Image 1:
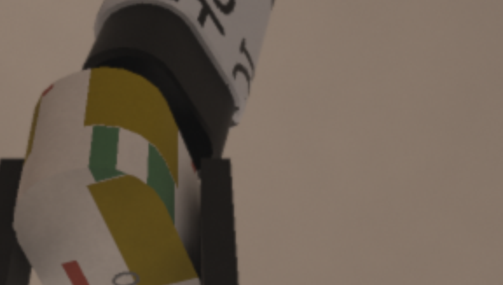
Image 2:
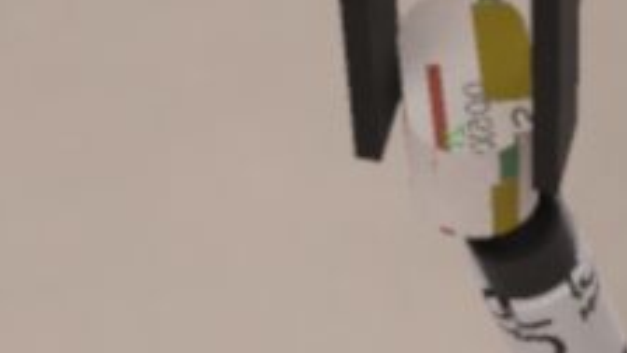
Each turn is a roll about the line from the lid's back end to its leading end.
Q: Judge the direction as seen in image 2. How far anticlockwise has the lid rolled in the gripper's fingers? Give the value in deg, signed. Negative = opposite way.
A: 18.8
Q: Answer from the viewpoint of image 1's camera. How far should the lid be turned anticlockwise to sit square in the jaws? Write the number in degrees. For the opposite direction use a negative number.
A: -18.8
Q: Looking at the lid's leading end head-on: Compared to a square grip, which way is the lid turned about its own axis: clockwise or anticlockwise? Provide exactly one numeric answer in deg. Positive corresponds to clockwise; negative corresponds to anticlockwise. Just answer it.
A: 18.8
